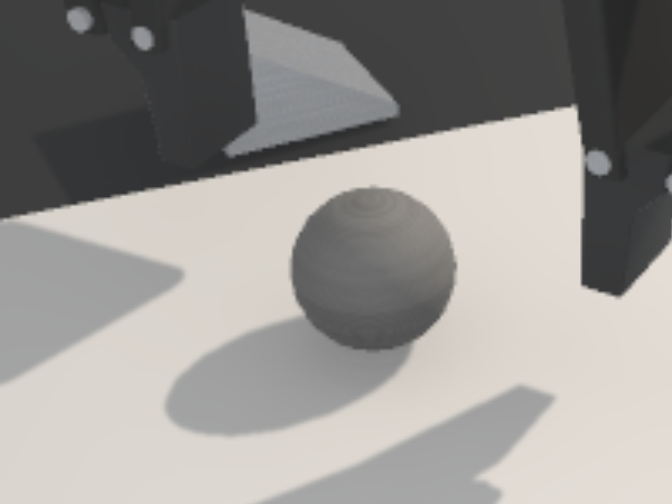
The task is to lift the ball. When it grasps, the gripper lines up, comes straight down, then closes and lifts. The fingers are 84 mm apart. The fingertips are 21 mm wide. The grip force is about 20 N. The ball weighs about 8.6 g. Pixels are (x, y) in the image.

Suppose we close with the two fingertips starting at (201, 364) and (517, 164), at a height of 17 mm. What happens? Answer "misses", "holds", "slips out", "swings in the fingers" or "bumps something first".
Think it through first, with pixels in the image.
Way in: clear.
The fingers overlap it by 13 mm from their tips.
Width at the pads: 29 mm
Once gripped, the pads press on it about 10° from head-on.
Weight: about 8.6 g
Center of mass: (373, 269), 0 mm horizontally from the middle of where it's gripped
The pads can hold that.
Answer: holds
